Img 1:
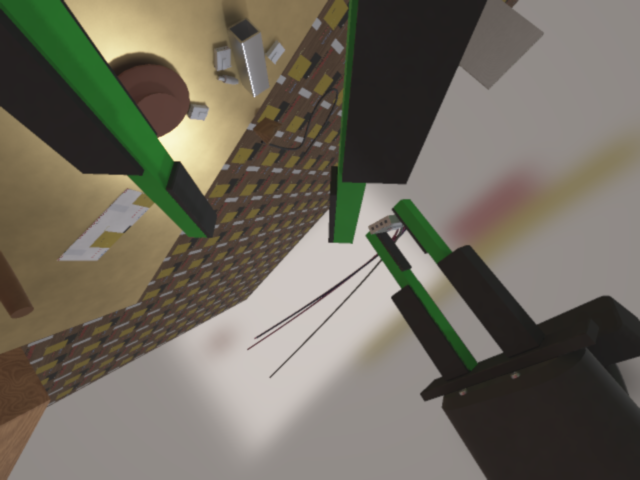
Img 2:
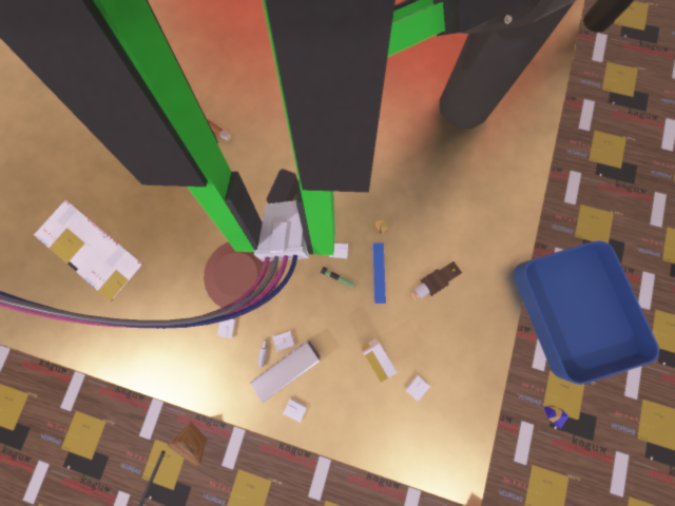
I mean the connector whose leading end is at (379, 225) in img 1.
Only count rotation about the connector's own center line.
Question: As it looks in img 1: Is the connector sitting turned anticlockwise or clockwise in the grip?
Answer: Clockwise

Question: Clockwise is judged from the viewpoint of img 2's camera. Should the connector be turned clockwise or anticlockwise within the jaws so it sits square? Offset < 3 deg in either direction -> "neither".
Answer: Clockwise

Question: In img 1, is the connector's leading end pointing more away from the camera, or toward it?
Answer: Toward
